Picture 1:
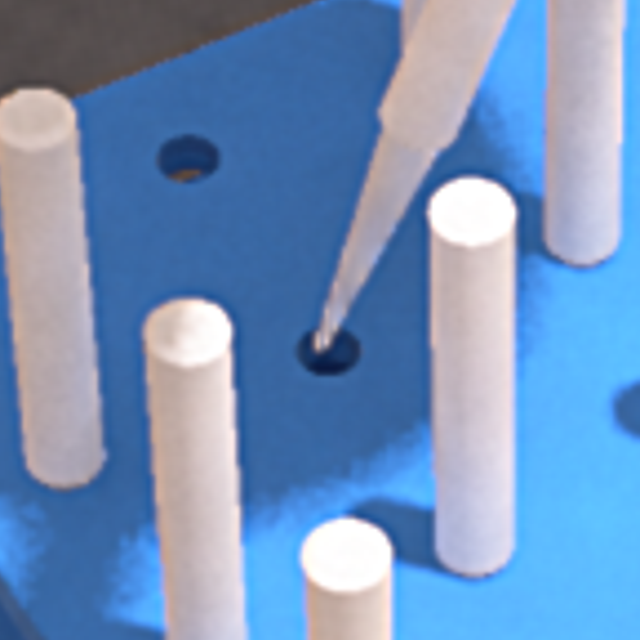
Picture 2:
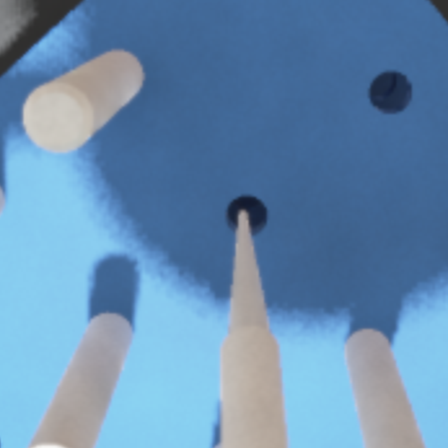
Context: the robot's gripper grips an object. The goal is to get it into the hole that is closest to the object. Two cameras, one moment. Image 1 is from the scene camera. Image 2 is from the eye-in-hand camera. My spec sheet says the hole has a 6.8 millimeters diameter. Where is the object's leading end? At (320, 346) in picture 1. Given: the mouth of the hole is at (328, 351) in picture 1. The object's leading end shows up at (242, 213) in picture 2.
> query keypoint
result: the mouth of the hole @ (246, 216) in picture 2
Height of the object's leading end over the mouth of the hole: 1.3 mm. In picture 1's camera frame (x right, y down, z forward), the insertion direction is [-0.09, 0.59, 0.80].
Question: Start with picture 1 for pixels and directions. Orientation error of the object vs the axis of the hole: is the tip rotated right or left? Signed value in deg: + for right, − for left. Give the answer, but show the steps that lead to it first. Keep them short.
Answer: Tip at (320, 346)
50 mm back along its center line: (458, 29)
If it were straight, that would be at (307, 6)
The difference has a component of 150.3 px right
At about 10.44 px/mm, that's 150.3 / 10.44 = 14.4 mm
Its tail end leans asin(14.4 / 50) = 17° that way, so its tip points left
=> -17
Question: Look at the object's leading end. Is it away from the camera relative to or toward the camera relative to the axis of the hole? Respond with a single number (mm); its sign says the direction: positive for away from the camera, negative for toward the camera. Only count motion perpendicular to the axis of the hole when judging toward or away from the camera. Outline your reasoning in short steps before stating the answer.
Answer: Picture 1: tip at (320, 346), hole at (328, 351)
Picture 2: tip at (242, 213), hole at (246, 216)
Let g be the gap along the axis, d the offset away from picture 1's camera, and s the offset to the right in picture 1
s ≈ -0.8 mm
In picture 1 it looks 0.5 mm out along the axis: 0.65 g + 0.76 d = 0.5
In picture 2 it looks -0.7 mm across the axis (right is positive): 0.95 d + 0.3 s = -0.7
Solving: g = 1.3 mm, d = -0.5 mm
=> -0.5
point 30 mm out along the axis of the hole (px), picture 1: (321, 153)
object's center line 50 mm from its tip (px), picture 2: (253, 420)
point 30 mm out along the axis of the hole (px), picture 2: (243, 266)
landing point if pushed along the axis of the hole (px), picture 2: (242, 211)
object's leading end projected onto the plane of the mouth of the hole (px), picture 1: (320, 354)
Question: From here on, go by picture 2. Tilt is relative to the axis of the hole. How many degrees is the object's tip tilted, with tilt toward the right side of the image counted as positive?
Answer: -2°
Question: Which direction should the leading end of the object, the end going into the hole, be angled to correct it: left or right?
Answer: right
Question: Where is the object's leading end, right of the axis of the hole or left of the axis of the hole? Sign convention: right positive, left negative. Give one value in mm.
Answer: -0.6
